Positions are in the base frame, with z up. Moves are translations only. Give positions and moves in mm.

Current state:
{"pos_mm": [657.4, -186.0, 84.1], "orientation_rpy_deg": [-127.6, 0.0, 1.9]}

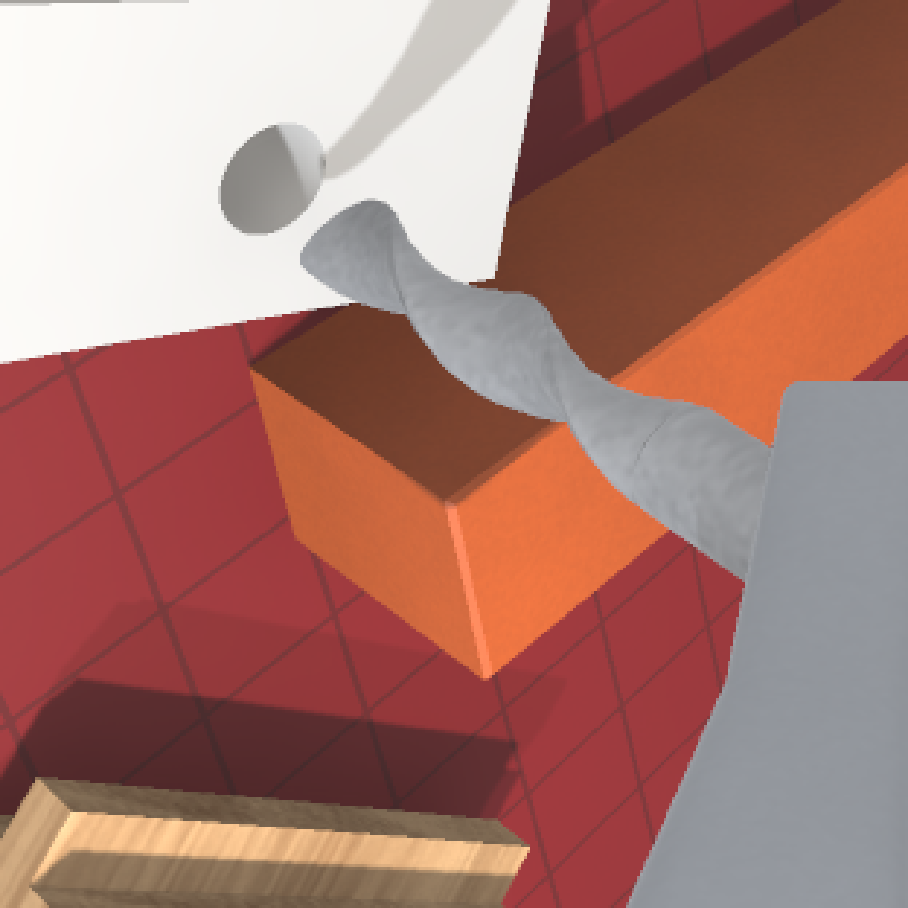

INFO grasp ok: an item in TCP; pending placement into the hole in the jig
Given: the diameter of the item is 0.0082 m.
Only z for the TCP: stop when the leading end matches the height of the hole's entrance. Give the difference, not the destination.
[0.0, 0.0, -5.5]
